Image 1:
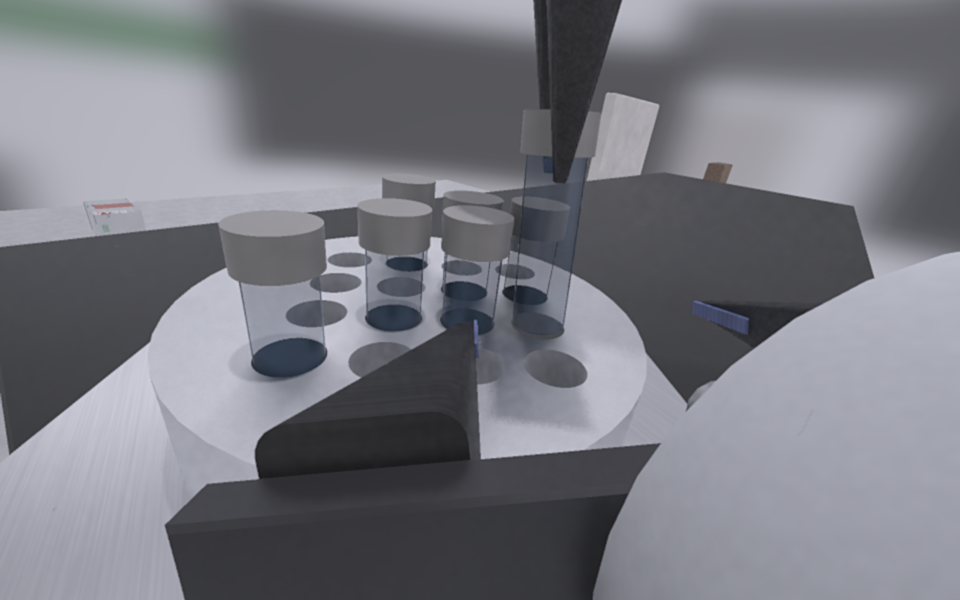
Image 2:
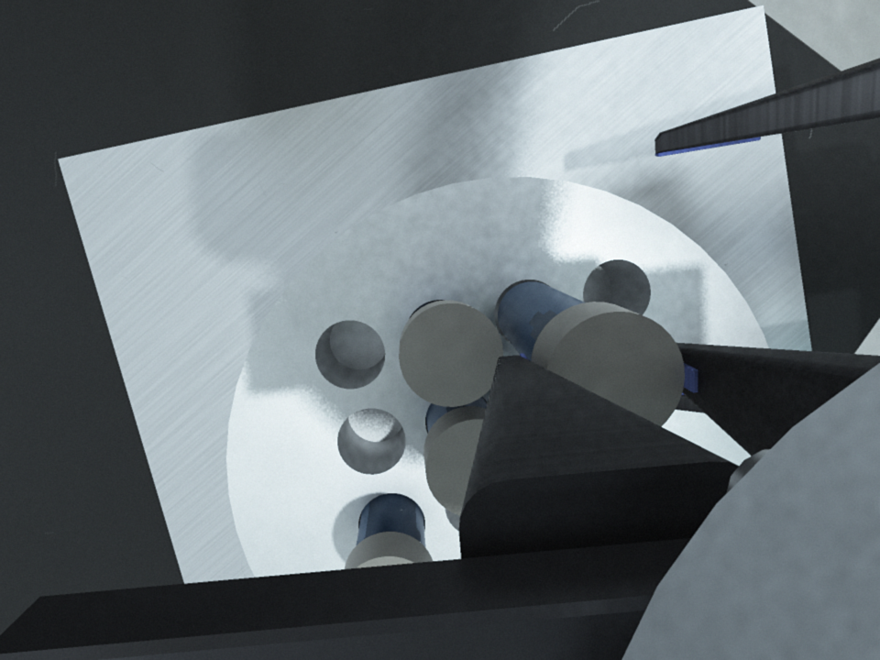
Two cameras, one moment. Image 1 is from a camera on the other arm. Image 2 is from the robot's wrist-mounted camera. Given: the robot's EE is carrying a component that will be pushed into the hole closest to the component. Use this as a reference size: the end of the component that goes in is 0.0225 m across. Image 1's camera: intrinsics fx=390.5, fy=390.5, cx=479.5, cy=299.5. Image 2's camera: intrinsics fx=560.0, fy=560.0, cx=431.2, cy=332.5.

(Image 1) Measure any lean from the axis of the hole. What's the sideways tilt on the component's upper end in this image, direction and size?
Left, 4°
